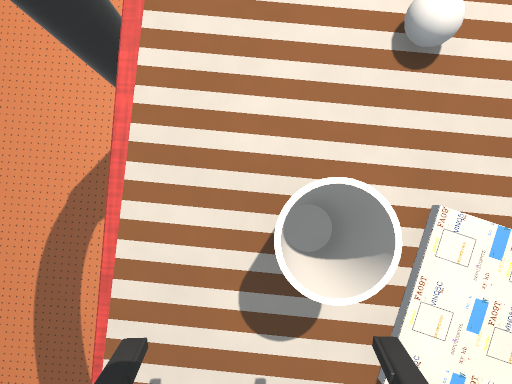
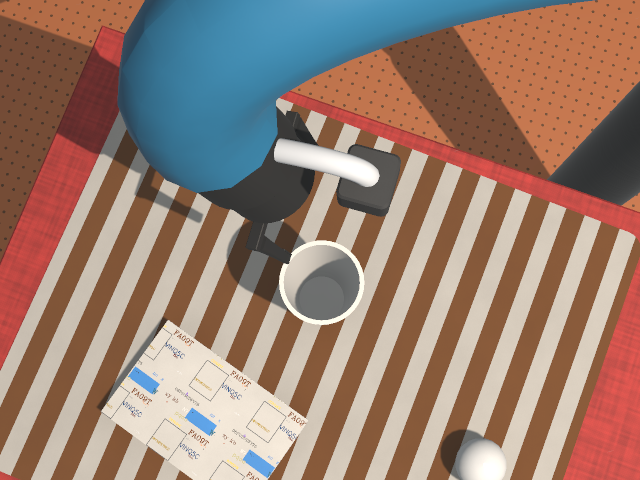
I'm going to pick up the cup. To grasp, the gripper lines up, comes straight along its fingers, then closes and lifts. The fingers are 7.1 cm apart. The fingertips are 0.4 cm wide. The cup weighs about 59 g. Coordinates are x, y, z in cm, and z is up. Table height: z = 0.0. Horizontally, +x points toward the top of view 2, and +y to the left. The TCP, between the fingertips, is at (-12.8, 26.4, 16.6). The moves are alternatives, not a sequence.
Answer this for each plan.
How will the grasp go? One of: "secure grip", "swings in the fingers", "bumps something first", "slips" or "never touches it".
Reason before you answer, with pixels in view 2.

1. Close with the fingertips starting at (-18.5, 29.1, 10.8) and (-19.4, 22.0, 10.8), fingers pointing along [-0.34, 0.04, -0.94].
Open fingertips: (269, 296) and (362, 308)
Their height above the table: 10.8 cm
Way in: clear.
Between the pads: nothing. They close 0.4 cm short of it.
Answer: never touches it

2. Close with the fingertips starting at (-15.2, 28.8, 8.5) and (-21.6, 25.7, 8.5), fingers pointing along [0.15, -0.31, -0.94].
Open fingertips: (275, 258) and (314, 339)
Their height above the table: 8.5 cm
Way in: clear.
The fingers overlap it by 2.1 cm from their tips.
They meet a corner or a slope.
That's too steep for friction to hold.
Answer: slips

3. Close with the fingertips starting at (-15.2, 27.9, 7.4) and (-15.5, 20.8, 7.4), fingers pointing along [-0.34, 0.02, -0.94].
Open fingertips: (286, 261) and (375, 265)
Their height above the table: 7.4 cm
Way in: clear.
The fingers overlap it by 3.2 cm from their tips.
They meet a corner or a slope.
That's too steep for friction to hold.
Answer: slips

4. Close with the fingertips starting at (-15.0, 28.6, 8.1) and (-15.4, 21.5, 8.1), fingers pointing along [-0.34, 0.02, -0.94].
Open fingertips: (278, 257) and (367, 261)
Their height above the table: 8.1 cm
Way in: clear.
The fingers overlap it by 2.6 cm from their tips.
They meet a corner or a slope.
That's too steep for friction to hold.
Answer: slips

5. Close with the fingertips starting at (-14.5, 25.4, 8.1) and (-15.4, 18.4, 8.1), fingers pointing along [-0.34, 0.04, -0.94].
Open fingertips: (318, 251) and (406, 262)
Their height above the table: 8.1 cm
Way in: a finger hits the cup at (318, 243).
Answer: bumps something first

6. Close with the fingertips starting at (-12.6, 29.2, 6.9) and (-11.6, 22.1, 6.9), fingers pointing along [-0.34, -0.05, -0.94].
Open fingertips: (271, 230) and (358, 218)
Their height above the table: 6.9 cm
Way in: clear.
Between the pads: nothing. They close 2.2 cm to the side of it.
Answer: never touches it
